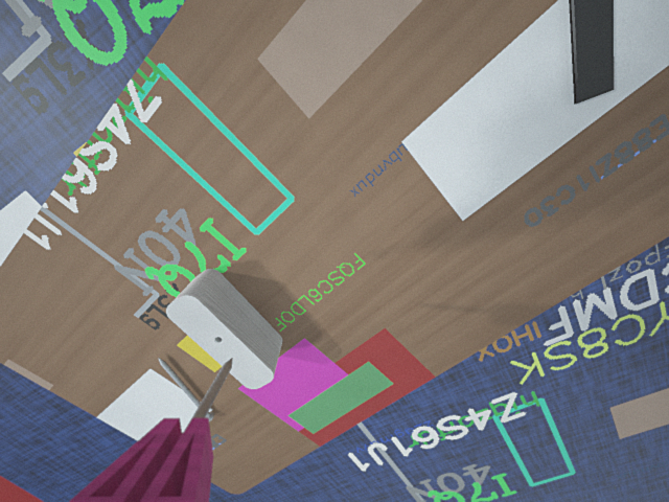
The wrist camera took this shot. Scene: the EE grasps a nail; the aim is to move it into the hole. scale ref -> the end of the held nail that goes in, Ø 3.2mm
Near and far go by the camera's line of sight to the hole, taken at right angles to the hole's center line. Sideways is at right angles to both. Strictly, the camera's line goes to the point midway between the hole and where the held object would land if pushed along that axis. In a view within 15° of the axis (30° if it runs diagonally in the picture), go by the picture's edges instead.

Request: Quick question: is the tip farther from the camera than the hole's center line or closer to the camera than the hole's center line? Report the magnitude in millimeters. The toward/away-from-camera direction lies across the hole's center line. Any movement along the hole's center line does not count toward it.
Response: Closer, 28.9 mm
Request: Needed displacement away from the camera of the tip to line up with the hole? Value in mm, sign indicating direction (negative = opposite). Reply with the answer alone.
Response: 28.9
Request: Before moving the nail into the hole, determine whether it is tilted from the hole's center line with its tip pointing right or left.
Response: Right
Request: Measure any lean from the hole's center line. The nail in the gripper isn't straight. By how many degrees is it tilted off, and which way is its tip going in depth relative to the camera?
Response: 8°, tip away from the camera
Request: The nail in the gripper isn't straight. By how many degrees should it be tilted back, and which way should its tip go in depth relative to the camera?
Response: 8°, tip toward the camera
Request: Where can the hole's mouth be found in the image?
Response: [218, 340]
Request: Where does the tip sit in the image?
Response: [232, 358]
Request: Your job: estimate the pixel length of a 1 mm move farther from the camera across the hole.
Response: 1.5
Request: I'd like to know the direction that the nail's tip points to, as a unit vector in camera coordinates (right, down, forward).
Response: [0.00, -0.25, 0.97]
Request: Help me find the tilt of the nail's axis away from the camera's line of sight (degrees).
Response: 39 degrees
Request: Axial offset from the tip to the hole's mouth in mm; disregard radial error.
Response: 34.3 mm
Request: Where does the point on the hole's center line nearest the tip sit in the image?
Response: [185, 399]
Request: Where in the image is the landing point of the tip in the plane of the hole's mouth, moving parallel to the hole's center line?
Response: [256, 305]
